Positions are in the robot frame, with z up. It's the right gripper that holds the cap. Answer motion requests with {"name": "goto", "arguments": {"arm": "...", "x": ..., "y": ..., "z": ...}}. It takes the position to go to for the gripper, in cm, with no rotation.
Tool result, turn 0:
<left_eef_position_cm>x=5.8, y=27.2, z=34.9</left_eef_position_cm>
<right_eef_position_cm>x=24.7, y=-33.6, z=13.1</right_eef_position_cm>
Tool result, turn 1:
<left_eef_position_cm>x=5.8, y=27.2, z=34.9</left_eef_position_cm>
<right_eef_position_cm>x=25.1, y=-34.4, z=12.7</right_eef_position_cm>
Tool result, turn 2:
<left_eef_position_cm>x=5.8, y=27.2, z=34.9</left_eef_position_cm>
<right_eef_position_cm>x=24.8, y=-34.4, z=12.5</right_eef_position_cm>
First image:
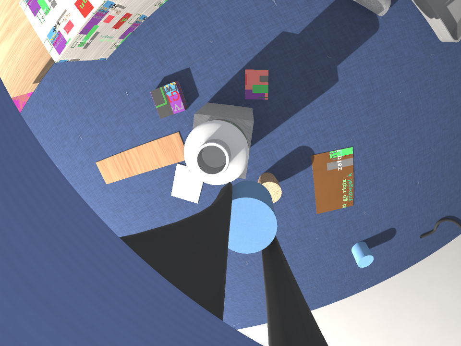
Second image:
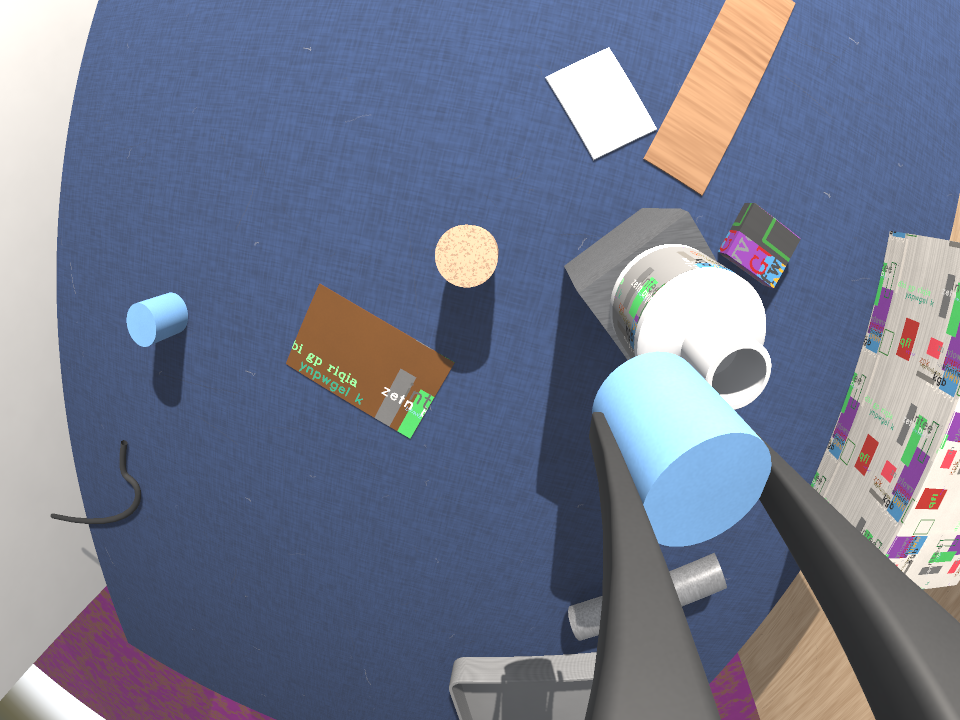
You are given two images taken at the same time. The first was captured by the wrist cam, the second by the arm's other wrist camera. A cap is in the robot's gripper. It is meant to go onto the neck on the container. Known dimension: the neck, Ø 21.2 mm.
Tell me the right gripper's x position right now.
24.8
